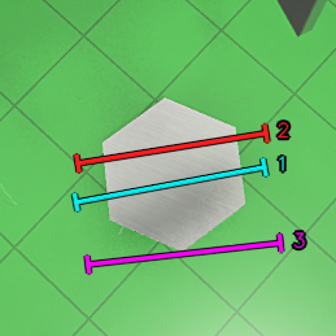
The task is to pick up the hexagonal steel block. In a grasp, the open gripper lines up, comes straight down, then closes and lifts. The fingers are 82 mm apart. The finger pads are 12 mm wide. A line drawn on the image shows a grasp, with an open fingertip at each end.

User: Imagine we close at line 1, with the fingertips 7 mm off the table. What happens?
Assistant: It's held firmly, and lifts cleanly.
